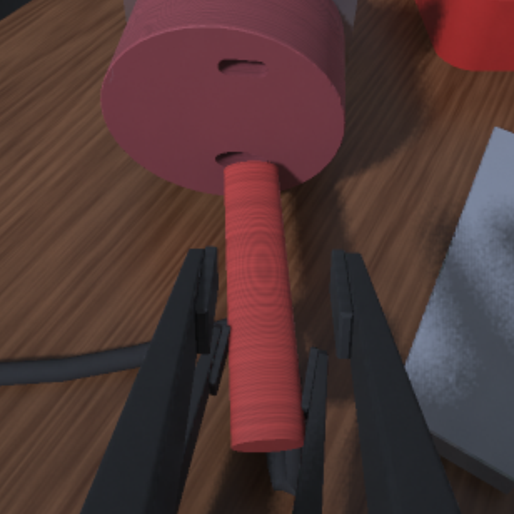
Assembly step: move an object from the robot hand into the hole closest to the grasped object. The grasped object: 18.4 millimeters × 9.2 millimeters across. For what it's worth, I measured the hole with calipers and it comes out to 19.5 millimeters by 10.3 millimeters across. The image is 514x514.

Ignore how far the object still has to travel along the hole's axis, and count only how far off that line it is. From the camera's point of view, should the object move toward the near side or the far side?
Toward the far side.
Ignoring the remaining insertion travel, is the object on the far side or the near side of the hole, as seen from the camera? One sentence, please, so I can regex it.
It is on the near side.
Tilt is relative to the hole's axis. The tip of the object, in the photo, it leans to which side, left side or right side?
left
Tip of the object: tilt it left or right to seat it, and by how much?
Right by 9.2°
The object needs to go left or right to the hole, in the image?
Left
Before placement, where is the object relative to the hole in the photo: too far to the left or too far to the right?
It's too far to the right.
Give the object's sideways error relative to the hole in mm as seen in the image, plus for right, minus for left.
+3.4 mm
